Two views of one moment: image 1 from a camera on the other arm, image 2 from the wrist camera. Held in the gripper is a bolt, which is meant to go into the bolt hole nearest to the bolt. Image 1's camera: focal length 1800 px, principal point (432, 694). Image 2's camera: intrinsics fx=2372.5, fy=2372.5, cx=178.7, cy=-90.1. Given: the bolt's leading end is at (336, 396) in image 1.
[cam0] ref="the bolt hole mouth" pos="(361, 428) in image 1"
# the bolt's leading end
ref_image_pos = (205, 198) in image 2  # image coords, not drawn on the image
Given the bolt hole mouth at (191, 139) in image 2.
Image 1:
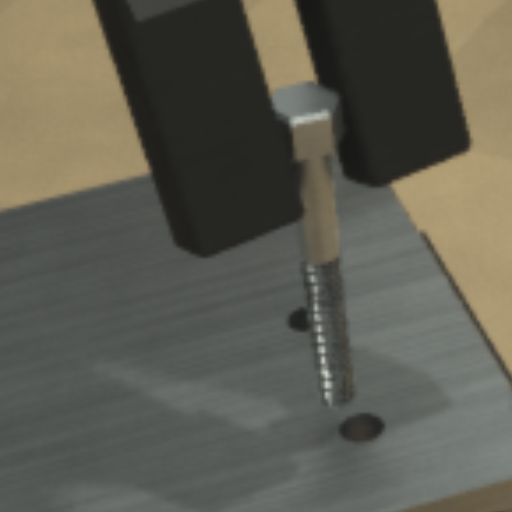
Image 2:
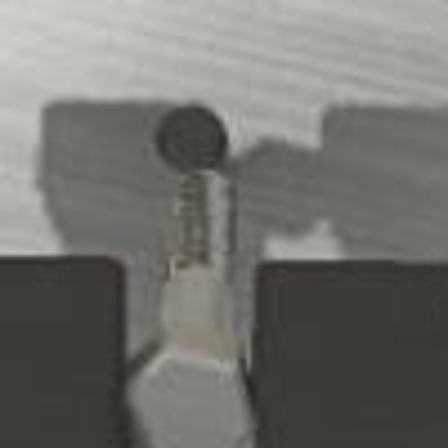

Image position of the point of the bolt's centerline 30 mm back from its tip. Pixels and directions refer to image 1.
(305, 133)
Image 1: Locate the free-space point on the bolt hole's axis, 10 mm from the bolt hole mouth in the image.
(350, 348)
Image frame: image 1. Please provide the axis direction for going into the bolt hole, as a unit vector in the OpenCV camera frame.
[0.09, 0.67, 0.74]
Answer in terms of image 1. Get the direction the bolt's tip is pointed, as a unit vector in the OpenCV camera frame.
[0.05, 0.66, 0.75]
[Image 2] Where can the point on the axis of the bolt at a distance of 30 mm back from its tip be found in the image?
(189, 388)
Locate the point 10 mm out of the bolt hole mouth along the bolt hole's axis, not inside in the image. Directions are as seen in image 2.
(189, 194)
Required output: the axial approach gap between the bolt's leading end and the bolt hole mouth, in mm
2.5 mm
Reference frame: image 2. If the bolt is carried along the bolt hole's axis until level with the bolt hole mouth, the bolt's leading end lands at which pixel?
(205, 184)
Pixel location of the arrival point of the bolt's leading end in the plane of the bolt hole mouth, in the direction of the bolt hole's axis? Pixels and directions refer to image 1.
(339, 416)
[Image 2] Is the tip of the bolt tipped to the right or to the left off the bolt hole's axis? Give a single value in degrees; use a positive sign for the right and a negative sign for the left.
1
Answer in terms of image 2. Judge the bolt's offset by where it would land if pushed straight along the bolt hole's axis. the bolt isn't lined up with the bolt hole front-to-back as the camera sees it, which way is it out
back, away from the camera
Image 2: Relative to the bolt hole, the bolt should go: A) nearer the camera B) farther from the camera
A
